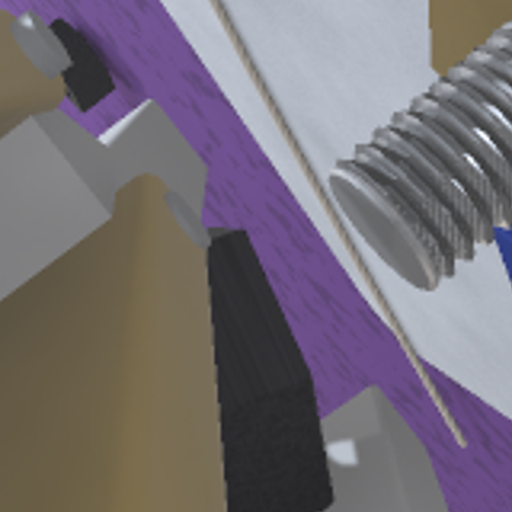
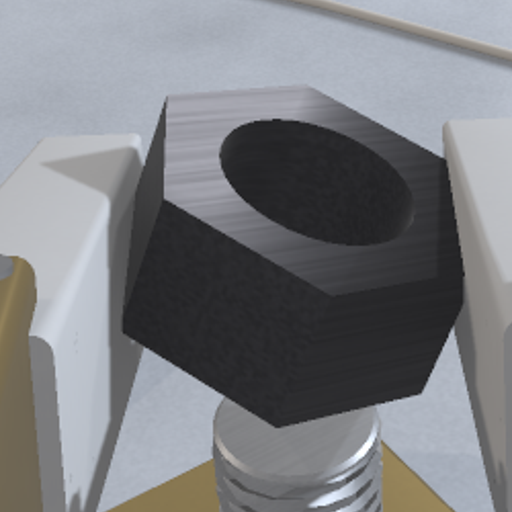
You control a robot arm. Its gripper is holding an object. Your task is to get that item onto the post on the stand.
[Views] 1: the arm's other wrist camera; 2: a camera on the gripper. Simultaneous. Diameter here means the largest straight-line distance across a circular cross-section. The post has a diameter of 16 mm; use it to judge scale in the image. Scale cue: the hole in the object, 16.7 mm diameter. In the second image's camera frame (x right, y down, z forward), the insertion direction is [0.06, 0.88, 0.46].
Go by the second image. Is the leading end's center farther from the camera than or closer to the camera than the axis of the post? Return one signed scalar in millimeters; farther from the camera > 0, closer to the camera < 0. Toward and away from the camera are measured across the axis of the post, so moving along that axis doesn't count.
-3.9
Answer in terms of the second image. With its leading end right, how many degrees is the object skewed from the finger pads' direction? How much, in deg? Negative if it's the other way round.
-21
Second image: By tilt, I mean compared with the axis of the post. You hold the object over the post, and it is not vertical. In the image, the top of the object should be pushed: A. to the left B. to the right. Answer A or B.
A
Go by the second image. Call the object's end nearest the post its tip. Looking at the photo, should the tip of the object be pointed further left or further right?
It should be pointed further right.
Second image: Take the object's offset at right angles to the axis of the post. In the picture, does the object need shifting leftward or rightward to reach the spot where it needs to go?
It needs shifting rightward.
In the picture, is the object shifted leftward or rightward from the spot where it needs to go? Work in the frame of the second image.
It's shifted leftward.
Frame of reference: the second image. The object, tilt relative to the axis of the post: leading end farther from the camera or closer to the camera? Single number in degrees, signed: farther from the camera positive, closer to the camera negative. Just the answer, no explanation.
+1
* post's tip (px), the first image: (378, 232)
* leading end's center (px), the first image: (270, 358)
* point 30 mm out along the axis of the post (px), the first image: (138, 435)
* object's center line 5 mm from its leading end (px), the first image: (220, 376)
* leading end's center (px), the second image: (268, 306)
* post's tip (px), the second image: (295, 418)
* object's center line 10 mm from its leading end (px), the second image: (304, 214)
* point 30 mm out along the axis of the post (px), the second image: (277, 143)
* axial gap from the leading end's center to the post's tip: 16.2 mm
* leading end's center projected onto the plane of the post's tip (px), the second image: (278, 449)
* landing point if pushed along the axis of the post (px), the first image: (401, 247)
